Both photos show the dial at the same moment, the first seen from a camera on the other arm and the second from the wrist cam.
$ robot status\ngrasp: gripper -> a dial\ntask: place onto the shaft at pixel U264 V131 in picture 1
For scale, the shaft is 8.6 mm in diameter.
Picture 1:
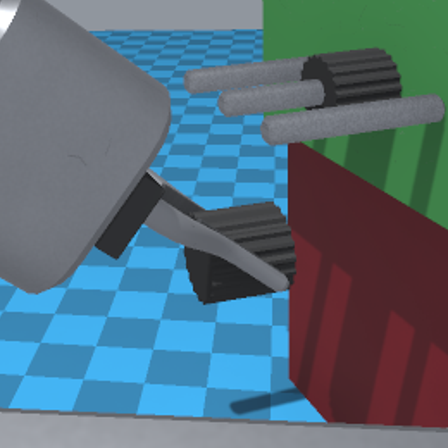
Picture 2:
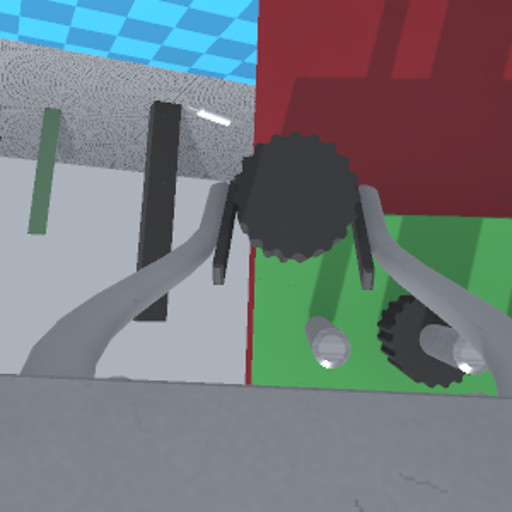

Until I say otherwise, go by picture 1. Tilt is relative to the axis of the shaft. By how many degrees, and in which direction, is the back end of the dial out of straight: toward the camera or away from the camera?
2°, away from the camera

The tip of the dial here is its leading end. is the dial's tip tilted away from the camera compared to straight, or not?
no

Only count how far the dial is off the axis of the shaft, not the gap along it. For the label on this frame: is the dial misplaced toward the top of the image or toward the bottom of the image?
Bottom

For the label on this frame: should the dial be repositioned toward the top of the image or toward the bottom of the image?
Top
